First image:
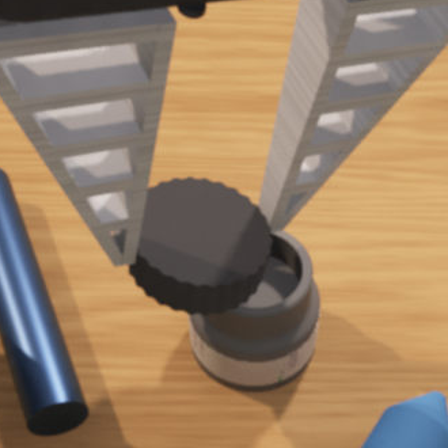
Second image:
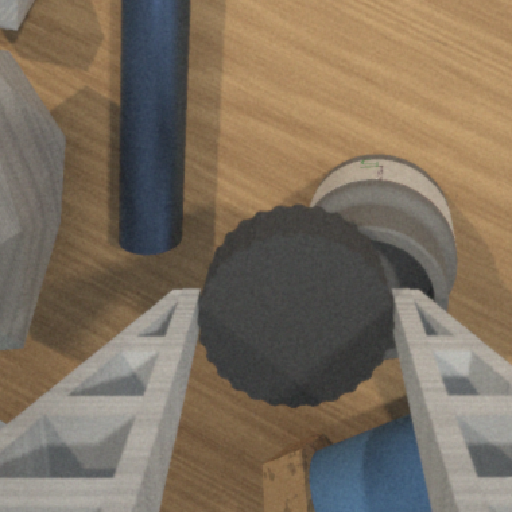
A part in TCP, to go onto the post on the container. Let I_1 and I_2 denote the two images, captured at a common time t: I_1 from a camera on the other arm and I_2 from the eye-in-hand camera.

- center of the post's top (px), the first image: [255, 268]
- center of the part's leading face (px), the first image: [195, 260]
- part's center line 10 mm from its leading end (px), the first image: [200, 232]
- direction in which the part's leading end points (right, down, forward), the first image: [-0.21, 0.52, 0.83]
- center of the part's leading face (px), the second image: [296, 286]
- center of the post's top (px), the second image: [372, 296]
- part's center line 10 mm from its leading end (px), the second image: [296, 319]
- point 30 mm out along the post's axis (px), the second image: [361, 412]
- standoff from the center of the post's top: 6.0 mm
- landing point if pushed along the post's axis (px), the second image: [301, 269]
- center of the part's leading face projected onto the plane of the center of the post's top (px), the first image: [196, 274]
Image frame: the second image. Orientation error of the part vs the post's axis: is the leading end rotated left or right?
left
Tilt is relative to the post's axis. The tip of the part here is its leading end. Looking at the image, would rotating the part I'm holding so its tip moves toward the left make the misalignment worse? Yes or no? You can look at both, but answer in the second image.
Yes
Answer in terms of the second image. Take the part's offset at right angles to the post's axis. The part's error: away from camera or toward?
Toward the camera.
